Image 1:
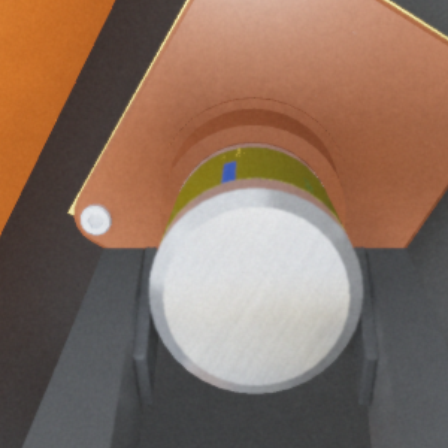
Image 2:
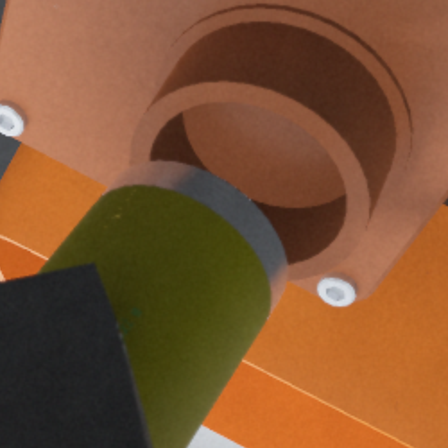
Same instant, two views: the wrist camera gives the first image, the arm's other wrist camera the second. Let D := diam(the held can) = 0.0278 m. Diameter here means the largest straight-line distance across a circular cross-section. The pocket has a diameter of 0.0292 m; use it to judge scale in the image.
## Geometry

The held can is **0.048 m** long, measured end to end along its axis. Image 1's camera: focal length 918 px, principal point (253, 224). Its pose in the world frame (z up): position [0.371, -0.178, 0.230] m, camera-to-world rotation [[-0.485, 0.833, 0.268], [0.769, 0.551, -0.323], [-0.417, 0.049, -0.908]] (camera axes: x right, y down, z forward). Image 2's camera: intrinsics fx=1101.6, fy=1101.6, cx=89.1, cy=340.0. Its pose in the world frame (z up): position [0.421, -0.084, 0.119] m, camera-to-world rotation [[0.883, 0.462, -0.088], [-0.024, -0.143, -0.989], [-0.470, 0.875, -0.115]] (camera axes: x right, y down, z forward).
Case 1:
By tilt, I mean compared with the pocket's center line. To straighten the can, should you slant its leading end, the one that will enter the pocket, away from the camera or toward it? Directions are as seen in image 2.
away
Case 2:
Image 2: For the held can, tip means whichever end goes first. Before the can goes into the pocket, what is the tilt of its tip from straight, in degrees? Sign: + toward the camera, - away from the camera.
+3°
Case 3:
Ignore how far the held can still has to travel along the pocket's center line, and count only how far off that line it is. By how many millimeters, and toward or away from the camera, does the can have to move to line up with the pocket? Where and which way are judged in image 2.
1.6 mm toward the camera.
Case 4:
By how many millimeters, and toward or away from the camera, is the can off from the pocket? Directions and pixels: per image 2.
1.6 mm away from the camera.
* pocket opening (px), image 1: (253, 216)
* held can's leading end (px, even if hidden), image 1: (252, 218)
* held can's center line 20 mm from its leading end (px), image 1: (253, 245)
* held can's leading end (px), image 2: (199, 235)
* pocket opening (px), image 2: (244, 188)
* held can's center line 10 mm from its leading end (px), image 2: (165, 282)
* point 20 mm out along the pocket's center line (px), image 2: (195, 284)
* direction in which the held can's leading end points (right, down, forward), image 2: [0.51, -0.68, 0.53]
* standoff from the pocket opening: 10.4 mm
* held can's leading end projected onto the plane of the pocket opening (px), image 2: (225, 187)
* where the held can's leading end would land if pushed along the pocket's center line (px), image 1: (252, 201)
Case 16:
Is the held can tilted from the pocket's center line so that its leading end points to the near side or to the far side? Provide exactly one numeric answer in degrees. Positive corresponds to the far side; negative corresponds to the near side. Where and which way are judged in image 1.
6
